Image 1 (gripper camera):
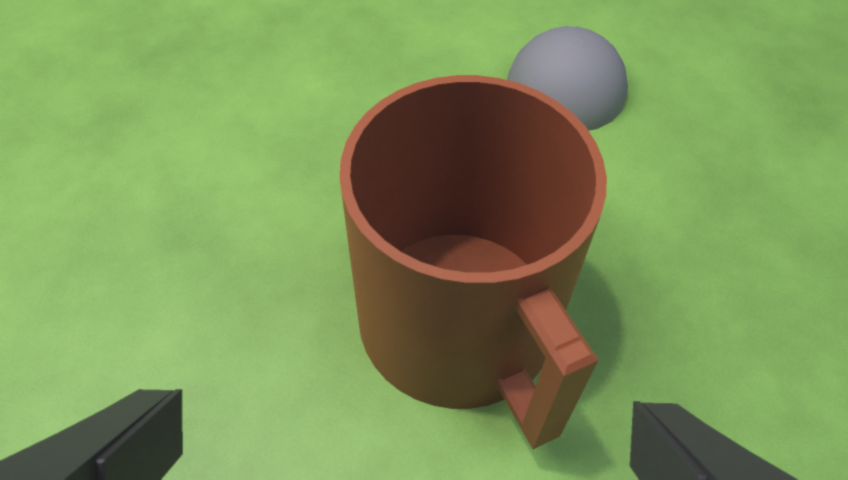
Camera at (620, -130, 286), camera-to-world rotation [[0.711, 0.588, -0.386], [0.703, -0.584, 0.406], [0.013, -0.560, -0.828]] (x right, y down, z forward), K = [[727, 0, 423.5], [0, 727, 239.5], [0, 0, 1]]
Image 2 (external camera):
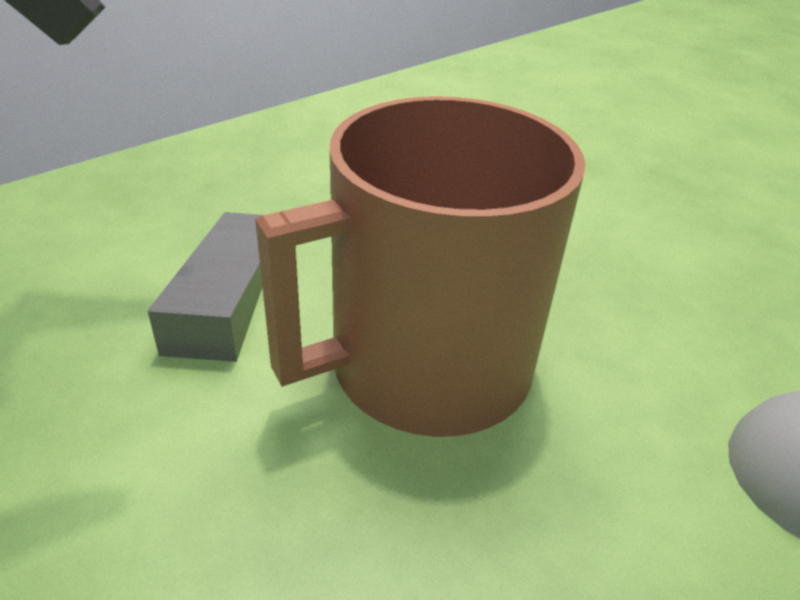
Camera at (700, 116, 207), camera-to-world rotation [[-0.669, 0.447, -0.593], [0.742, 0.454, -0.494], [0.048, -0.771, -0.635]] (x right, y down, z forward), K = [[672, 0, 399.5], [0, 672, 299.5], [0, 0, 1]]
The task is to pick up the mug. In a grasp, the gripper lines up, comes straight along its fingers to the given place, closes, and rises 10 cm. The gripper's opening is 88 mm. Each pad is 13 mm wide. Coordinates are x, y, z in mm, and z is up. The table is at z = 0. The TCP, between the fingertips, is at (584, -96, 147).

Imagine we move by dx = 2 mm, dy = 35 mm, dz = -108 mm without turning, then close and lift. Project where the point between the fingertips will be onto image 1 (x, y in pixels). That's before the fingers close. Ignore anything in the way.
(488, 470)

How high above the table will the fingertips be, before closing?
39 mm

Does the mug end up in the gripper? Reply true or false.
false
